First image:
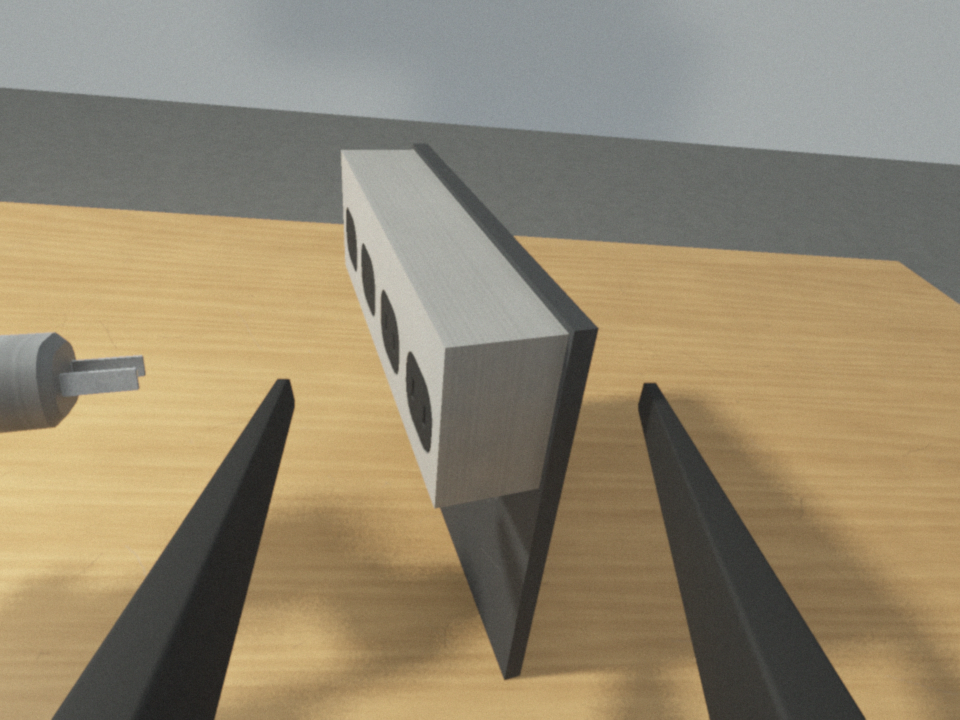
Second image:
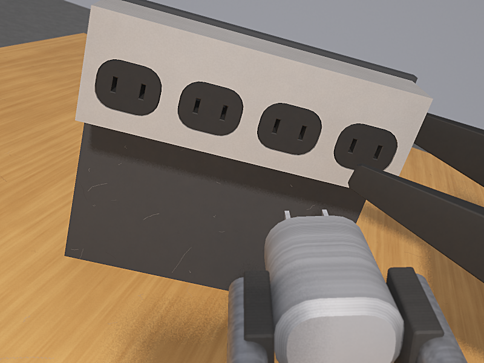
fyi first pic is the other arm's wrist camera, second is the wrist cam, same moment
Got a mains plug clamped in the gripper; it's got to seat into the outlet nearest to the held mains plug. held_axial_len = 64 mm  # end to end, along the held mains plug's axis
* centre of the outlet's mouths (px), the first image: [389, 332]
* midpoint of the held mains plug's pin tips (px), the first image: [141, 372]
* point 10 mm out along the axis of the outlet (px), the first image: [358, 335]
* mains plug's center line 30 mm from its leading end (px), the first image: [19, 381]
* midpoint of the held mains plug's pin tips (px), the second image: [305, 217]
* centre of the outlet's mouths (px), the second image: [289, 129]
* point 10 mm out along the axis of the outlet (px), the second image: [291, 137]
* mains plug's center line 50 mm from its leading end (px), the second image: [330, 309]
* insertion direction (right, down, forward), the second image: [-0.01, -0.44, 0.90]
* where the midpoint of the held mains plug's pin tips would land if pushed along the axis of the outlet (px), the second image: [286, 139]
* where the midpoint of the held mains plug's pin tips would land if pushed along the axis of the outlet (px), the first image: [389, 345]
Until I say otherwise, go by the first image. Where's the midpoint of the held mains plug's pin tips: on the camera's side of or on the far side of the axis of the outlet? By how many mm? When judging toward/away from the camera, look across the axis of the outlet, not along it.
far side, 2.6 mm
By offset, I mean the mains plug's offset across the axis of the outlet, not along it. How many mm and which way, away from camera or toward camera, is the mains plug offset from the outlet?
2.6 mm away from the camera.
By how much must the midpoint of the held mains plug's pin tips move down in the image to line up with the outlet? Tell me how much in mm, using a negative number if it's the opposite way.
-4.4
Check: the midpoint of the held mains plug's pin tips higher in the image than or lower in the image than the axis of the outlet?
lower
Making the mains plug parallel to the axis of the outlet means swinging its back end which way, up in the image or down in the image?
down
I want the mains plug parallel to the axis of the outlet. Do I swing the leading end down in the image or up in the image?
up
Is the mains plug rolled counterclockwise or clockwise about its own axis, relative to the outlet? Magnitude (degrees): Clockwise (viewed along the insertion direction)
counterclockwise, 16.8 degrees
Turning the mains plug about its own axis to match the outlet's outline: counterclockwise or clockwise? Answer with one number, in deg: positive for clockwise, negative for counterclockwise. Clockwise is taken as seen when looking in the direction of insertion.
16.8
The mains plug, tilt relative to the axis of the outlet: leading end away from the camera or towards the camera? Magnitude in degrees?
away, 1.0 degrees
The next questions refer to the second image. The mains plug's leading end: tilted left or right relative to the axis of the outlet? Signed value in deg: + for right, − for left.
-1.0
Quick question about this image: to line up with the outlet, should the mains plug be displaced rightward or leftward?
It should be displaced rightward.
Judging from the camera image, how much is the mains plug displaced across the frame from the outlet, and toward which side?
2.5 mm toward the left
